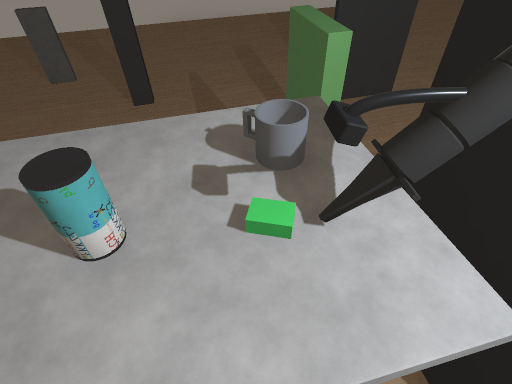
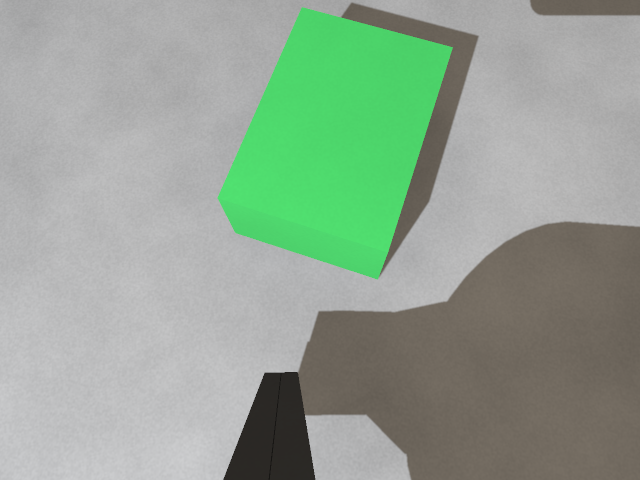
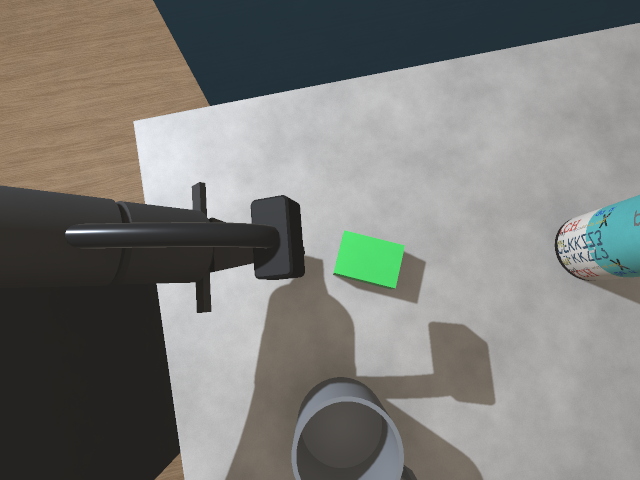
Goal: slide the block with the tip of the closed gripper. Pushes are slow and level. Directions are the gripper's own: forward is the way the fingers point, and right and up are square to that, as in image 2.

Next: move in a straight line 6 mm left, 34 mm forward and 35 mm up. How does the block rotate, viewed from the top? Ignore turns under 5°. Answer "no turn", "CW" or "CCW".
CW

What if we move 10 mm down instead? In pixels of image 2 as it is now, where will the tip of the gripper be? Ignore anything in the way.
(285, 423)

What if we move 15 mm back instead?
(278, 442)
